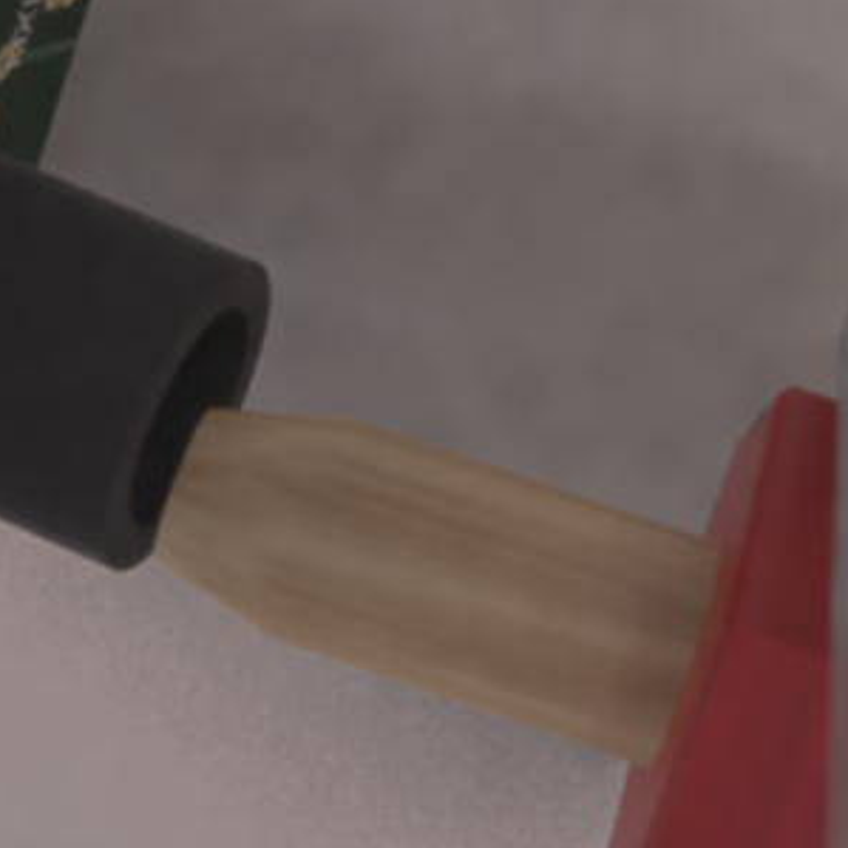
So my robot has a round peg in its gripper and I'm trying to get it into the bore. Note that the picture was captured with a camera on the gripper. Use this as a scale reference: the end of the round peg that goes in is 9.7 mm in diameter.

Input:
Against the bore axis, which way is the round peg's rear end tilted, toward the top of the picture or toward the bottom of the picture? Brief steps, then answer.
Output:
Tip at (183, 484)
20 mm back along its center line: (632, 636)
If it were straight, that would be at (617, 674)
The difference has a component of 40.7 px toward the top of the picture
At about 24.75 px/mm, that's 40.7 / 24.75 = 1.6 mm
Its rear end leans asin(1.6 / 20) = 5° that way, so its tip points toward the bottom of the picture
=> Up
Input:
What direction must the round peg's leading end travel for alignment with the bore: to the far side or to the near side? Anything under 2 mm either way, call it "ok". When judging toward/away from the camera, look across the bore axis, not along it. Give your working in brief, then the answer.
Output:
Tip at (183, 484), bore at (191, 415)
Gap along the axis ≈ 0.7 mm
Pushed straight in, it lands at (168, 477)
Its miss has a component of 6.3 px to the far side
Scale that way ≈ 6.51 px/mm
Offset = 6.3 / 6.51 = 1.0 mm
=> ok
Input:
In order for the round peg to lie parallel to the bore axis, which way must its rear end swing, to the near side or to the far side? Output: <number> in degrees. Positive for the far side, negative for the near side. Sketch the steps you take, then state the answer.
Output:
If it were straight, the round peg would be seen about 75° from end-on
It's seen about 83° from end-on
Its rear end leans 83 - 75 = 8° to the far side, so its tip points to the near side
=> -8
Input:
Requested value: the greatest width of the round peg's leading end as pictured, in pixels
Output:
161 px
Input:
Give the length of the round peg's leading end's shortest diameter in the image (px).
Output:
18 px
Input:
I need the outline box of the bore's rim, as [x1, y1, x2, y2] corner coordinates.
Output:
[129, 306, 248, 527]
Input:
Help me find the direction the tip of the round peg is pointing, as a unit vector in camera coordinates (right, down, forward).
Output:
[-0.95, -0.33, -0.02]
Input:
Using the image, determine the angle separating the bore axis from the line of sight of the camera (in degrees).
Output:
74°
